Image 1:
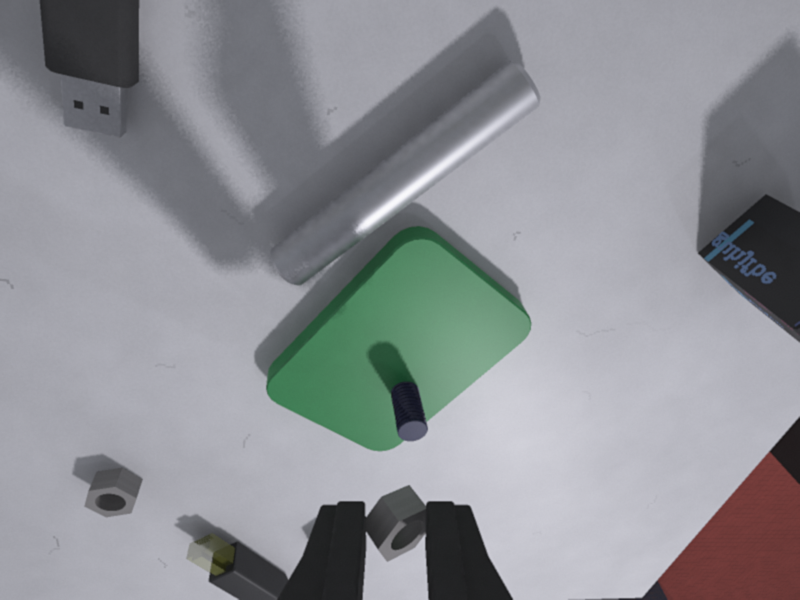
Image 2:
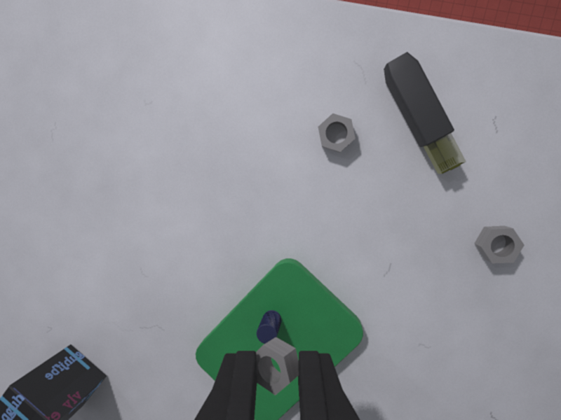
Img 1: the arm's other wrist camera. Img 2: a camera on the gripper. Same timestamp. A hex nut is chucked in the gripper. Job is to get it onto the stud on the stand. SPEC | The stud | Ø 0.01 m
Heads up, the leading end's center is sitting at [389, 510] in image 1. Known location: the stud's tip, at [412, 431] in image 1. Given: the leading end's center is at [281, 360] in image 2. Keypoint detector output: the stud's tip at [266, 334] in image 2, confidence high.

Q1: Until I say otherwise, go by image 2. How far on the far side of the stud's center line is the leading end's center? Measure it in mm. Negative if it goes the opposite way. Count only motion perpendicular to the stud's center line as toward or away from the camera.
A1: -4.5
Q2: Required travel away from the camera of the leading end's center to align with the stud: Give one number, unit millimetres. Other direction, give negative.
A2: 4.5
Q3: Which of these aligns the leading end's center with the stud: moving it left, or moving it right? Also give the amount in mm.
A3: Left, 9.4 mm
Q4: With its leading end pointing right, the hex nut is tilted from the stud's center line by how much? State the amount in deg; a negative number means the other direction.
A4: 26
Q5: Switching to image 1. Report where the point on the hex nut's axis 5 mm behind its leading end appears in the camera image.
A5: [399, 524]
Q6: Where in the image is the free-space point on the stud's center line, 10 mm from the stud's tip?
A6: [418, 457]
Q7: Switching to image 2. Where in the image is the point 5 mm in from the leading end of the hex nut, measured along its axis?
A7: [274, 366]
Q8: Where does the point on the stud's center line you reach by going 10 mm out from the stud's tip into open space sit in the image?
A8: [262, 344]
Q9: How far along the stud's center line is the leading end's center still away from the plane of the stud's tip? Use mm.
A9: 25.0 mm
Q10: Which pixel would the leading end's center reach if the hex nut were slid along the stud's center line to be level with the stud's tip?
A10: [288, 332]
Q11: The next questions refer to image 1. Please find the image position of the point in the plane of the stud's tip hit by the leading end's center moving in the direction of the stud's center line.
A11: [380, 438]
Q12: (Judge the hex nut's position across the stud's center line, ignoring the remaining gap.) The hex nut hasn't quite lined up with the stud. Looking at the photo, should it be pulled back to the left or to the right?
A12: It should be pulled back to the right.
